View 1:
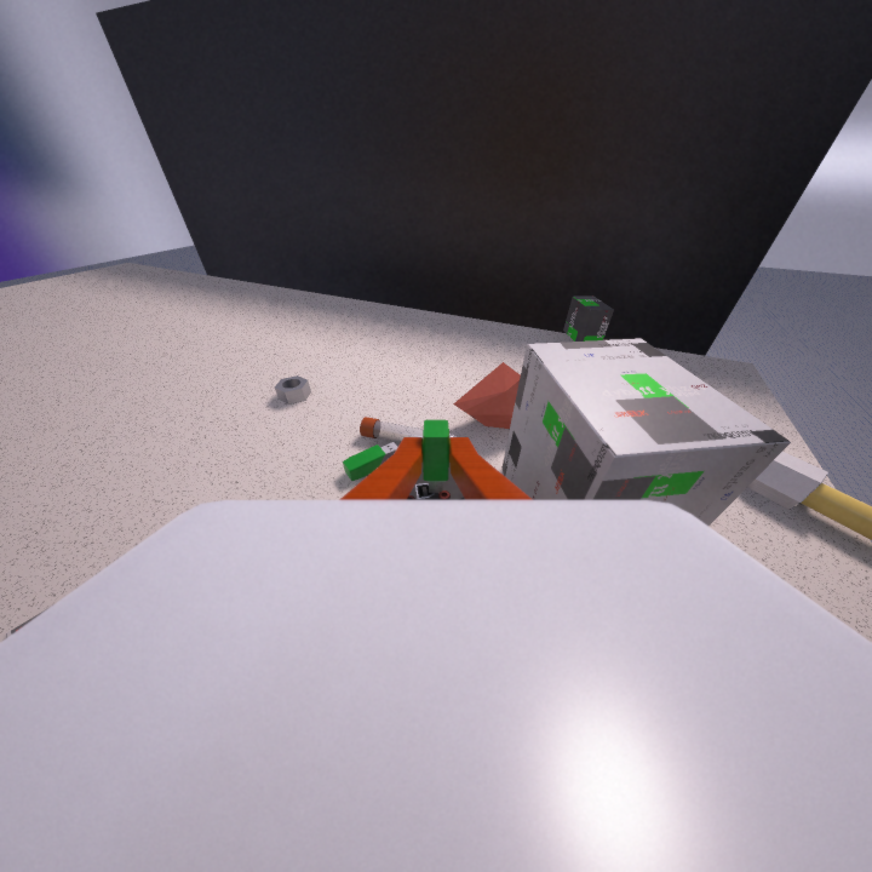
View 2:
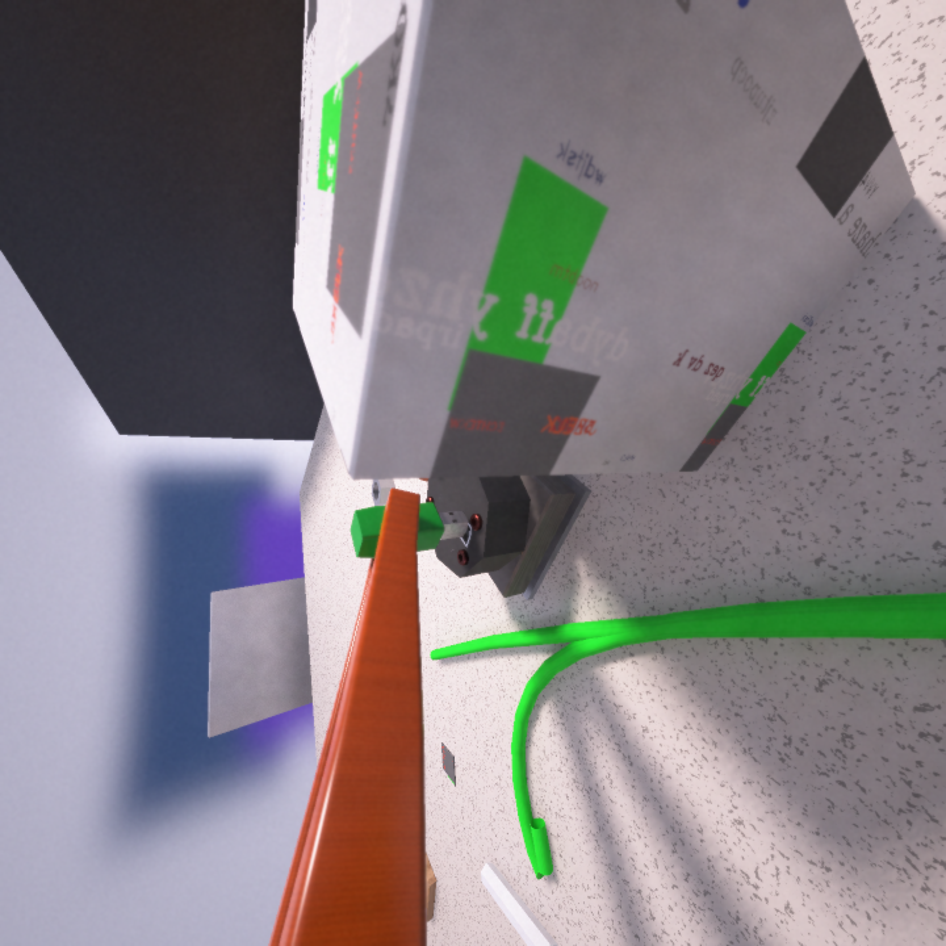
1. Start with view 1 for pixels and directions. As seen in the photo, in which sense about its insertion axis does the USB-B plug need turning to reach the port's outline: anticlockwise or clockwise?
anticlockwise

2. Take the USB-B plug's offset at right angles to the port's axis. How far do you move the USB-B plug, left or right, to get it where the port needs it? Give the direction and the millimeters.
5.7 mm left

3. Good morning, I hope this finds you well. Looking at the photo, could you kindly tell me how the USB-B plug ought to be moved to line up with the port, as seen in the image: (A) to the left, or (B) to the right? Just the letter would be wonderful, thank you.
A
